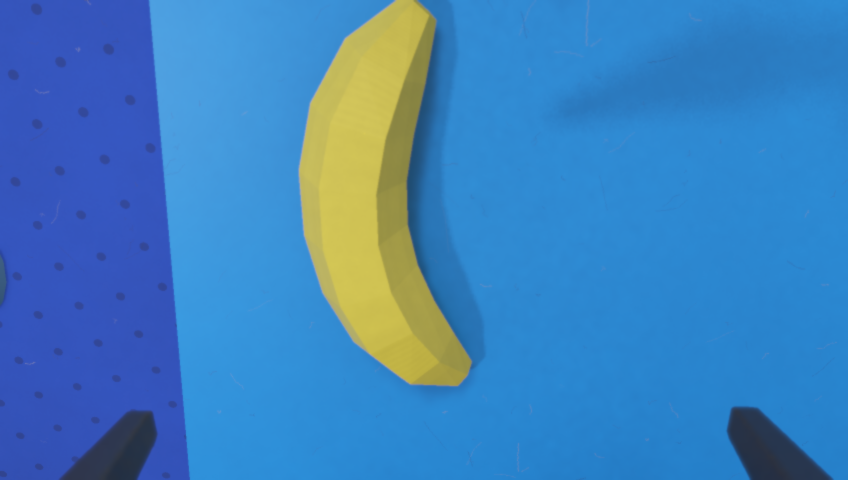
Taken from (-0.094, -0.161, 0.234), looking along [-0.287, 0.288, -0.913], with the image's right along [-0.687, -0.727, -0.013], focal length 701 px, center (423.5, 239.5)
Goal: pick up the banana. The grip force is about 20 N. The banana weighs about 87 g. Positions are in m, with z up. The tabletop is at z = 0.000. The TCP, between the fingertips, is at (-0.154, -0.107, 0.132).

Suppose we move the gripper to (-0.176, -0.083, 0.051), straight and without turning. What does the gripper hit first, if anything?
Nothing

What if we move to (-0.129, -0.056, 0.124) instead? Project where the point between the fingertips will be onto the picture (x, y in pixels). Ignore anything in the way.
(169, 461)

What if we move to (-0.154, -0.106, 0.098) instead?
(437, 326)

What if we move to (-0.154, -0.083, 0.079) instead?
(371, 339)

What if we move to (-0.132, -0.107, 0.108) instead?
(364, 281)

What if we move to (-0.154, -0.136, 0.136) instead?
(573, 338)

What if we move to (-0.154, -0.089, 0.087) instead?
(385, 344)

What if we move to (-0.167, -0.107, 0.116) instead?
(481, 408)
